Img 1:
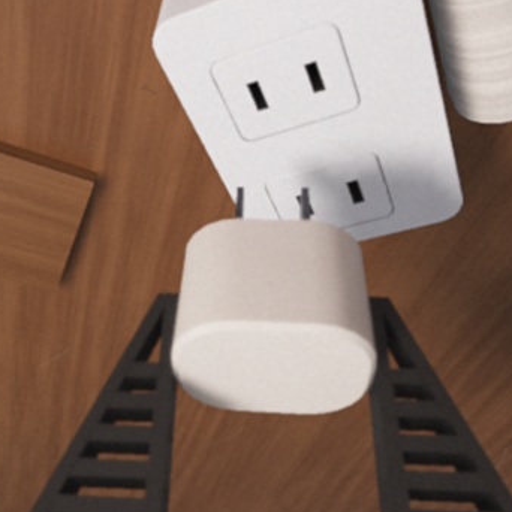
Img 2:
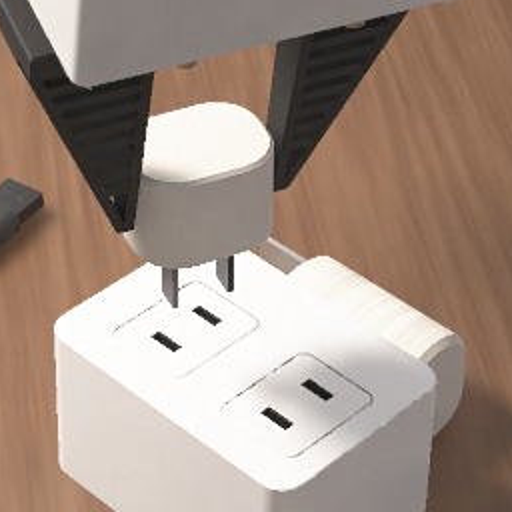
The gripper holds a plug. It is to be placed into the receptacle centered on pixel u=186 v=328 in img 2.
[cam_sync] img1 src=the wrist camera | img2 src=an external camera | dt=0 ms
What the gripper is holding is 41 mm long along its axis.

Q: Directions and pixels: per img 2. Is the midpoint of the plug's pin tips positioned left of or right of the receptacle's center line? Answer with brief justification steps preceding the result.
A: Leading end at (197, 292), receptacle at (186, 328)
Gap along the axis ≈ 21.3 mm
Pushed straight in, it lands at (197, 366)
Its miss has a component of 10.6 px right
Scale that way ≈ 4.5 px/mm
Offset = 10.6 / 4.5 = 2.4 mm
So: Right

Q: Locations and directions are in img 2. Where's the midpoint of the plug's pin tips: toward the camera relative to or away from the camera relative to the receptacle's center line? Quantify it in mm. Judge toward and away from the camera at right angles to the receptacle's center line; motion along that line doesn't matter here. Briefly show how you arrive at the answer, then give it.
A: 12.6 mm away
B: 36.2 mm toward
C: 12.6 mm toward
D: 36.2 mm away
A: Img 2: leading end at (197, 292), receptacle at (186, 328)
Img 1: leading end at (272, 197), receptacle at (286, 87)
Let g be the gap along the axis, d the offset away from img 2's camera, and s the offset to the right in img 2
s ≈ 2.4 mm
In img 2 it looks 7.6 mm out along the axis: 0.75 g + 0.66 d = 7.6
In img 1 it looks 21.6 mm out along the axis: 0.53 g - 0.74 d + 0.42 s = 21.6
Solving: g = 21.2 mm, d = -12.6 mm
So: C

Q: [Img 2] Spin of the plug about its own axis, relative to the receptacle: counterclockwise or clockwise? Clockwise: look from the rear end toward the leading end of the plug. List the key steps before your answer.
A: Across its leading end, its midline runs from (167, 301) to (227, 283)
Matched to the receptacle, that would run from (173, 308) to (221, 277)
So it's rolled about 21° clockwise
So: Clockwise

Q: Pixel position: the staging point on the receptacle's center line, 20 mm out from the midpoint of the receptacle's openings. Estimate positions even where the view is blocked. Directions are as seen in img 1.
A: (289, 143)

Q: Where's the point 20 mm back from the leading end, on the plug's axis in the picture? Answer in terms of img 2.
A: (196, 220)

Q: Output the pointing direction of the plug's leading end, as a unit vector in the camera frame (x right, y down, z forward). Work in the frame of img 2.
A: [0.00, 0.82, 0.57]

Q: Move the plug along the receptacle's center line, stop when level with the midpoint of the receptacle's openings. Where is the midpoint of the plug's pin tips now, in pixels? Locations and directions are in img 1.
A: (270, 135)

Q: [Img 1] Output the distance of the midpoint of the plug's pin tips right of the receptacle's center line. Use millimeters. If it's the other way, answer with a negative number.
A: -3.9

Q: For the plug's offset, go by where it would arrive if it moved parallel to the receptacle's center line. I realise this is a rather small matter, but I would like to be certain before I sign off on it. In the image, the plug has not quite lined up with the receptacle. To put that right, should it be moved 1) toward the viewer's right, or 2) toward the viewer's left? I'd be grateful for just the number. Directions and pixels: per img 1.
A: 1
